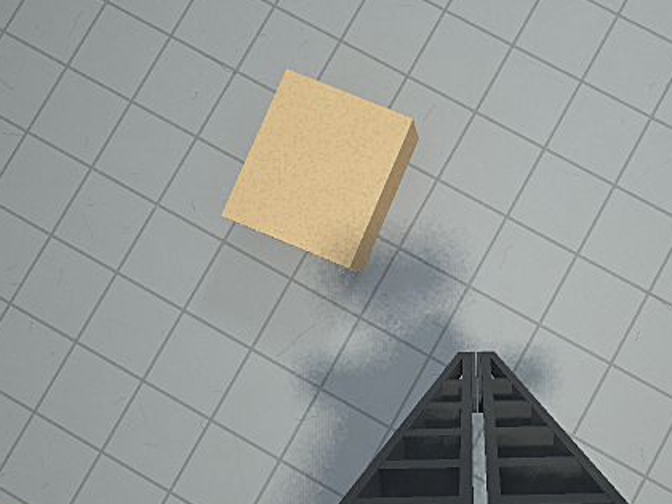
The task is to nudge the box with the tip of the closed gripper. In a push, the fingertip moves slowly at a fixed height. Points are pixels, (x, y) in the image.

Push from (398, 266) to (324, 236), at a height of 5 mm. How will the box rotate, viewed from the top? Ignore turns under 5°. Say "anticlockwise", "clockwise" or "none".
clockwise

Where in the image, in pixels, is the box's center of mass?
(325, 175)

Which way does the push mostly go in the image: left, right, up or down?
left
